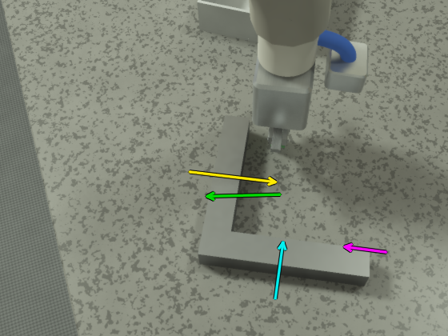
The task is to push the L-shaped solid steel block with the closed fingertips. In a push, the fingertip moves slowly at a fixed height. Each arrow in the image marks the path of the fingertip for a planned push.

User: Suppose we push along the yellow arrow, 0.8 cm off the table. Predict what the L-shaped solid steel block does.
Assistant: It slides, and turns clockwise by about 25° (seen from above).

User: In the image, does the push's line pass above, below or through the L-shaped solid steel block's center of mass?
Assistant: Above it

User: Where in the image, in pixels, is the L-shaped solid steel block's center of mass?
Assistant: (256, 217)

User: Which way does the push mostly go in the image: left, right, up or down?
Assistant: right

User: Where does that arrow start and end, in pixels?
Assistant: From (189, 171) to (275, 182)
